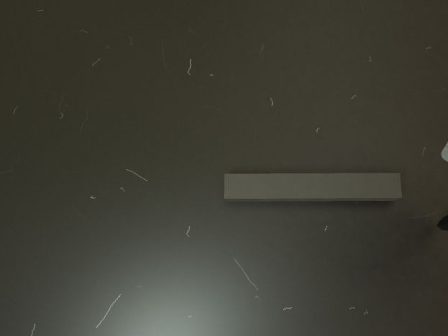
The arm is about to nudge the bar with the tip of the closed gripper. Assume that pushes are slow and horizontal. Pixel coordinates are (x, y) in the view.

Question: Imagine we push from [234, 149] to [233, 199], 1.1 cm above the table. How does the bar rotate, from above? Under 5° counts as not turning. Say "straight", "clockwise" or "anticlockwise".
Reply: anticlockwise
